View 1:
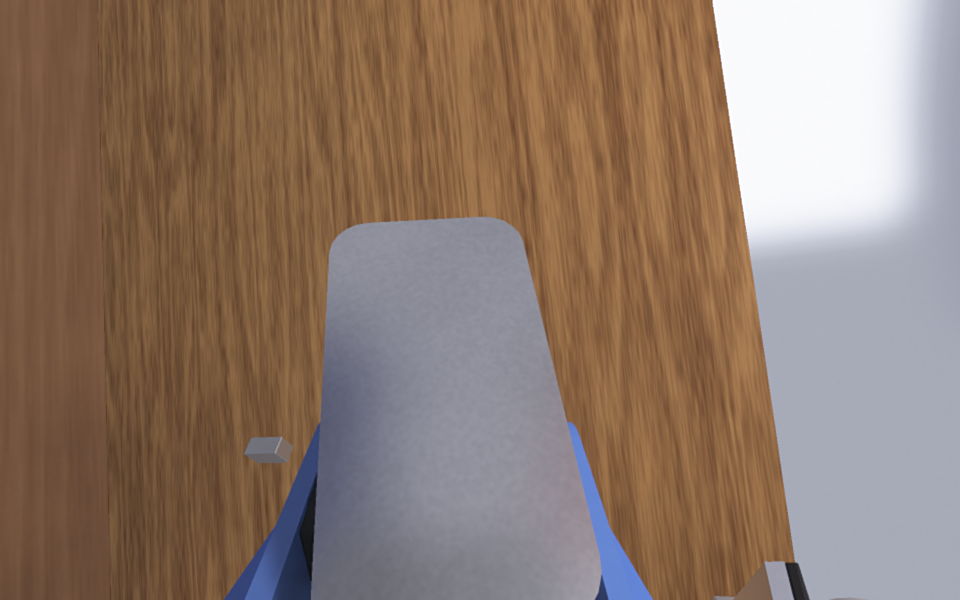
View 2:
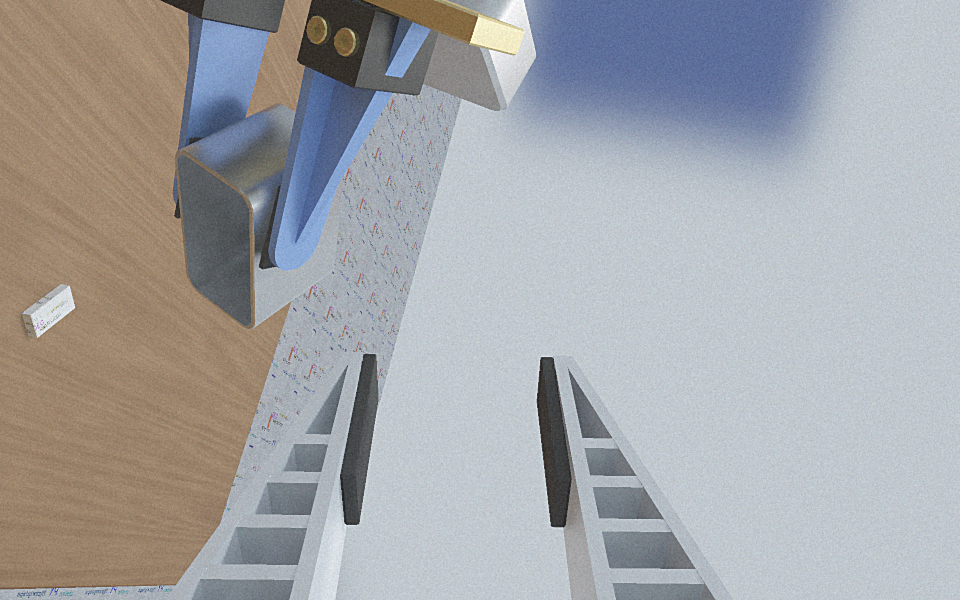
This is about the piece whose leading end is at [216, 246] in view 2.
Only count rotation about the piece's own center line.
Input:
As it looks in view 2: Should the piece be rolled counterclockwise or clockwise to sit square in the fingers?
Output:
Counterclockwise
